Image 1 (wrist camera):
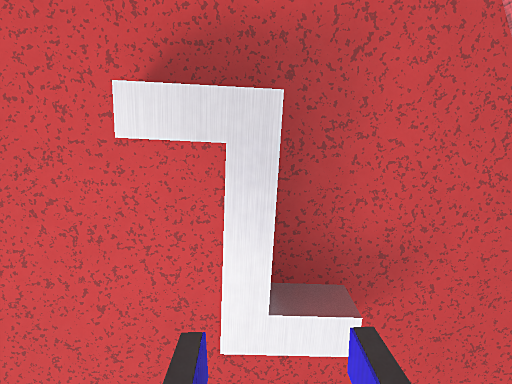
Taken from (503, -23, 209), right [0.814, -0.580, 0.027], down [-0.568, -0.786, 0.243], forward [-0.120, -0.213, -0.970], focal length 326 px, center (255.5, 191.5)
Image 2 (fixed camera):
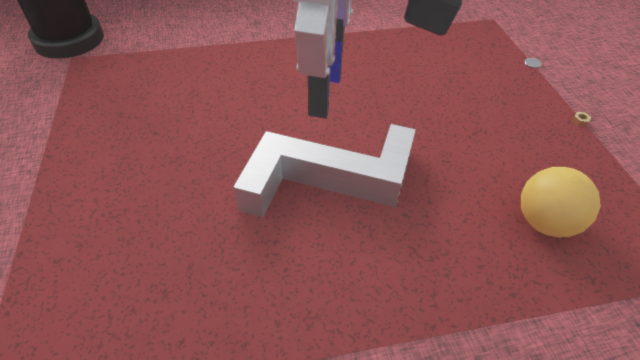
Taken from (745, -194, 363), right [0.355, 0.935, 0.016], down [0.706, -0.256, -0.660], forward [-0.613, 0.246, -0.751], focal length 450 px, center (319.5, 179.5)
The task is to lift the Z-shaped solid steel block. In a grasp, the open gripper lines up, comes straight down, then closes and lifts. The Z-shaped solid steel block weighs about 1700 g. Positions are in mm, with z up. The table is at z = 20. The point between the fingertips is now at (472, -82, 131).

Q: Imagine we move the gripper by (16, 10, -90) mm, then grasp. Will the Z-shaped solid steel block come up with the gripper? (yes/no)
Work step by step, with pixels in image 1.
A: Open fingertips: (238, 204) and (312, 203)
Their height above the table: 21 mm
Way in: a finger hits the Z-shaped solid steel block at (237, 226).
Answer: no

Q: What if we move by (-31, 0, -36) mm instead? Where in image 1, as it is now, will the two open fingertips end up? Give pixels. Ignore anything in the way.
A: (155, 329) and (255, 326)

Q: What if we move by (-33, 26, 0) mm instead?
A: (56, 351) and (201, 347)

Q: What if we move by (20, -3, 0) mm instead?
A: (273, 325) and (416, 320)

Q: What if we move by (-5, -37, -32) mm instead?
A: (263, 365) and (362, 361)

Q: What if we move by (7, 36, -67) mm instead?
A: (188, 186) and (276, 184)
